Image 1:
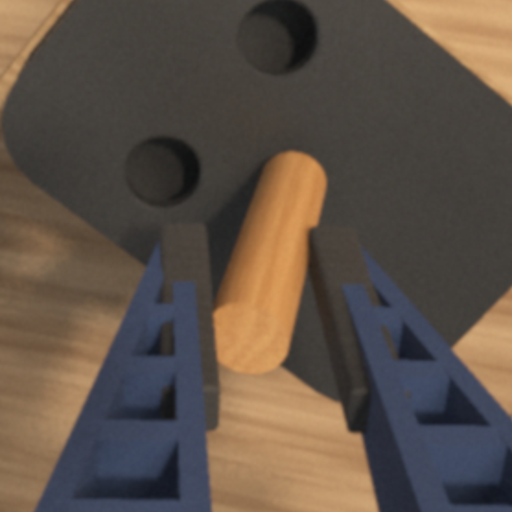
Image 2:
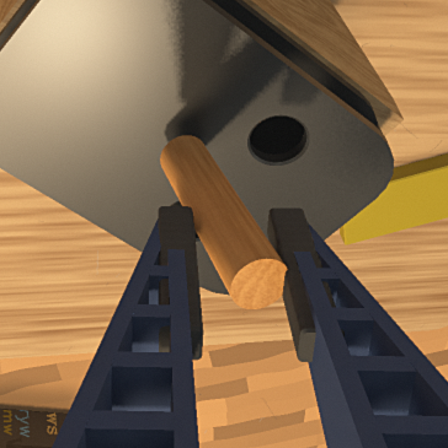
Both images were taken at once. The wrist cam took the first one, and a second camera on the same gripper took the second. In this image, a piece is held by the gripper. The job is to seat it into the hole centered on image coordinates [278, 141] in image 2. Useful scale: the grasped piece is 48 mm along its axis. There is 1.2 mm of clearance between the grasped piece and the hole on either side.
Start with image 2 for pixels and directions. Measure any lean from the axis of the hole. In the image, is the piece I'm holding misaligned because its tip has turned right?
No

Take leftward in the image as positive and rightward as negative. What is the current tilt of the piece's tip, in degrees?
16°

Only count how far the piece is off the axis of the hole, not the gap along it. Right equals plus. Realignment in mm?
22.8 mm

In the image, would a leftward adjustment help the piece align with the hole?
No

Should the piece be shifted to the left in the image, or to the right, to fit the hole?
It should be shifted to the right.

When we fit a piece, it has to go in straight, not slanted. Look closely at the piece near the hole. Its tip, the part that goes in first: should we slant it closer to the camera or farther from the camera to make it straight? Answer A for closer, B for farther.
A

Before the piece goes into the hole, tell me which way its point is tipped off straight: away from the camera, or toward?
Away
